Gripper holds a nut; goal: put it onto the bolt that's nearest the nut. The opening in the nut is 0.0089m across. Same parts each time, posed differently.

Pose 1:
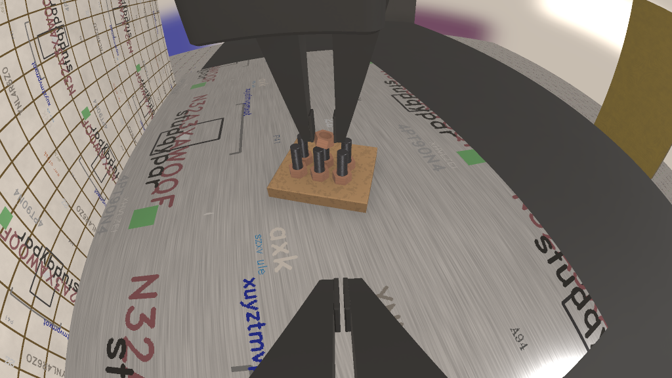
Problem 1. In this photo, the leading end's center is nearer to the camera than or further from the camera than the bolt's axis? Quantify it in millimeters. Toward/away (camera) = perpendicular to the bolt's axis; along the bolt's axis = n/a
1.1 mm further
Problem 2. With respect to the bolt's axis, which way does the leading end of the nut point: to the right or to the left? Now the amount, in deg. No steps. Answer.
13° left
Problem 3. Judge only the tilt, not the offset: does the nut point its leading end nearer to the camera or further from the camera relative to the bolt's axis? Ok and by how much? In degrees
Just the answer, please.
1° further
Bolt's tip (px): [318, 148]
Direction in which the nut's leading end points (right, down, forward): [-0.22, 0.70, 0.68]
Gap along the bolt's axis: 3.8 mm

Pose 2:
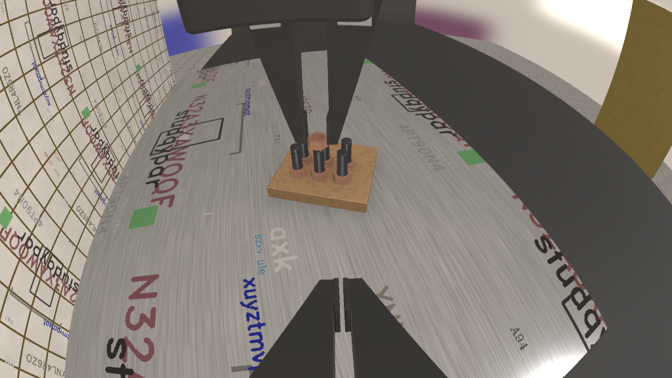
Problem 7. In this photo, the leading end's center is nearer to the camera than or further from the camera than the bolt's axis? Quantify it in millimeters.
0.0 mm
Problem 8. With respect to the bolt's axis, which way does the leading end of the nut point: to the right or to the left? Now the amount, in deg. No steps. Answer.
0°
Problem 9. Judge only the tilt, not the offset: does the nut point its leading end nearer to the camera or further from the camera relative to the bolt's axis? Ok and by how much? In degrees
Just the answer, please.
0°
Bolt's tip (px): [318, 148]
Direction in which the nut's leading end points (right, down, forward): [0.00, 0.72, 0.69]
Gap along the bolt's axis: 2.9 mm

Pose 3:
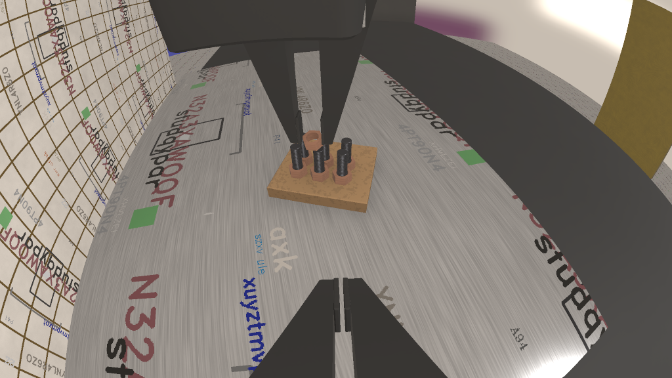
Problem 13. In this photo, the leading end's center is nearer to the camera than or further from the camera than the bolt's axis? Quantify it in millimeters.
0.3 mm further
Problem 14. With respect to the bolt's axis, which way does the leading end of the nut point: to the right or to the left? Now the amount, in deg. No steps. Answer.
8° right
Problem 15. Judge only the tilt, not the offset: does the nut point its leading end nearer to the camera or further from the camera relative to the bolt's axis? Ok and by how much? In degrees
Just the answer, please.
13° further
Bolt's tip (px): [318, 148]
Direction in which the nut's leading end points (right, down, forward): [0.12, 0.53, 0.84]
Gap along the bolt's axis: 4.4 mm

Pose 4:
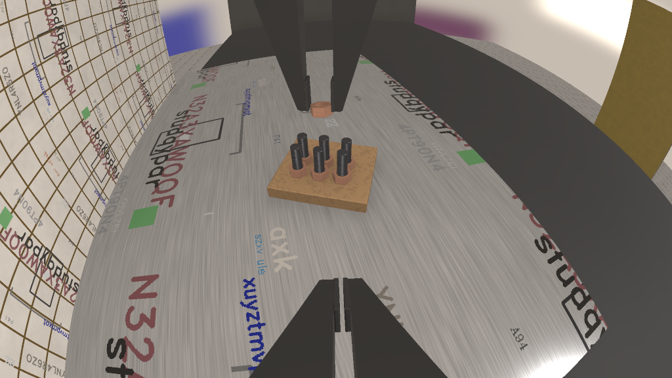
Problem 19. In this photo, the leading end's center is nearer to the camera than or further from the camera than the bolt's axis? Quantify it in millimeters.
1.1 mm further
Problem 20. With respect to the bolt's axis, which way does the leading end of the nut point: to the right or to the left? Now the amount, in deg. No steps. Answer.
3° right
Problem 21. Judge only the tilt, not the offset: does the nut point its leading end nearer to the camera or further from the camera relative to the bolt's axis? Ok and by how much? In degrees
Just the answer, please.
7° nearer
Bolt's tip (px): [318, 148]
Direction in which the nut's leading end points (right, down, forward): [0.06, 0.80, 0.60]
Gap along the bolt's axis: 26.7 mm
